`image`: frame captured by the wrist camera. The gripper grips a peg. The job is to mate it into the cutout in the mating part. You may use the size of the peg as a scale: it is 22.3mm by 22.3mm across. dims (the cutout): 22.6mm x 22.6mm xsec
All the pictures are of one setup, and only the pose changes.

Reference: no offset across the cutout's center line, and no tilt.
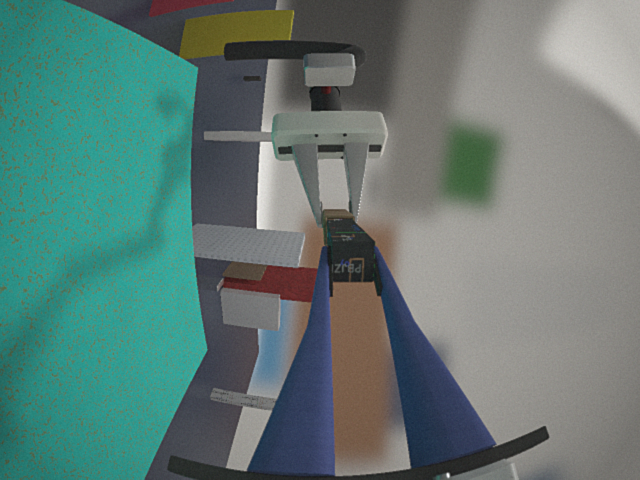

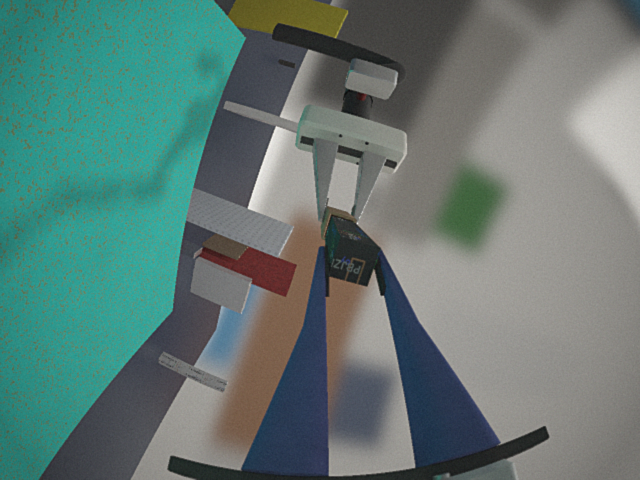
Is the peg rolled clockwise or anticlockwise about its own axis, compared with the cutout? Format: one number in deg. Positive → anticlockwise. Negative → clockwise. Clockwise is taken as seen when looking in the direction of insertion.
0
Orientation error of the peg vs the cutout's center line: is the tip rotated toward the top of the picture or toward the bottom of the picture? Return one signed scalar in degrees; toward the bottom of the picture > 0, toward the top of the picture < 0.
0
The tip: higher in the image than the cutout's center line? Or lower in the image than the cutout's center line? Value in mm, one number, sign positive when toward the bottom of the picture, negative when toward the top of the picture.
0.0
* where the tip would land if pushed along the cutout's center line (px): (338, 229)
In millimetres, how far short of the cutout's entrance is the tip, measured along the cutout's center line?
Unclear from nearly end-on: probably 0 to 22 mm. A look from the side would help.

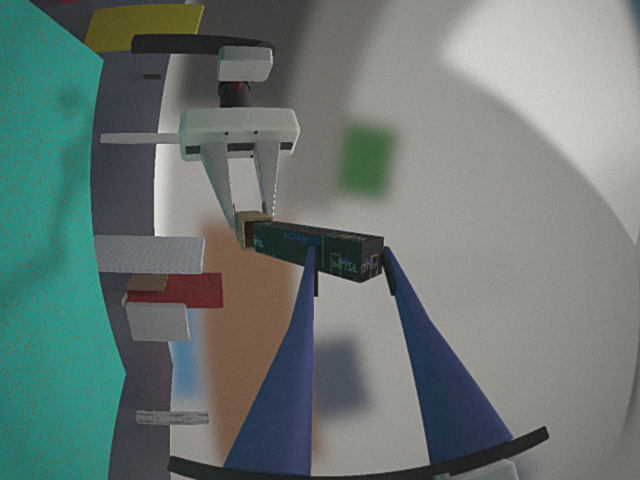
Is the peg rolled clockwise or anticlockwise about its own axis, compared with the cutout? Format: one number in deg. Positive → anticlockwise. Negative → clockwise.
0
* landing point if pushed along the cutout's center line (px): (262, 233)
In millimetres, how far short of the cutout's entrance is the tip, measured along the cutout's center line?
Unclear from nearly end-on: probably 0 to 19 mm. A look from the side would help.

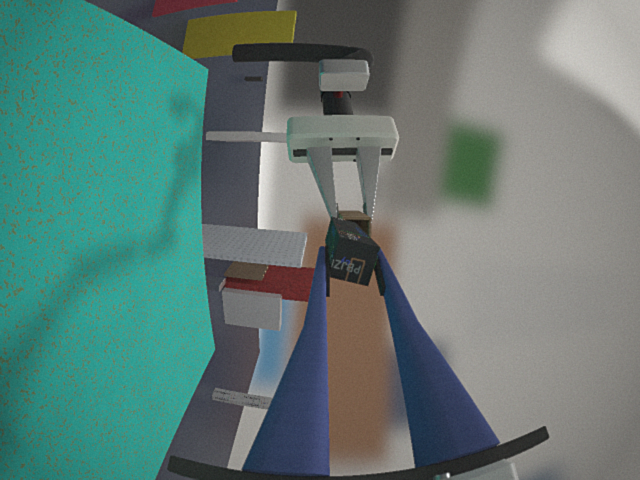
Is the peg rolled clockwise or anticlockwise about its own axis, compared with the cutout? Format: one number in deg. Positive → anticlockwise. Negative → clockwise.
-15
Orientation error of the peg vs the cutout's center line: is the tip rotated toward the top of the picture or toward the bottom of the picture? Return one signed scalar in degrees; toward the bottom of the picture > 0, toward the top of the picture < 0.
0
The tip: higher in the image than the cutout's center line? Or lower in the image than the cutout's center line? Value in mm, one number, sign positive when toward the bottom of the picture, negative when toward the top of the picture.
-2.3
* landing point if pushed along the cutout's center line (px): (339, 229)
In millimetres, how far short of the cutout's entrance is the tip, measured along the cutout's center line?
Unclear from nearly end-on: probably 0 to 21 mm. A look from the side would help.
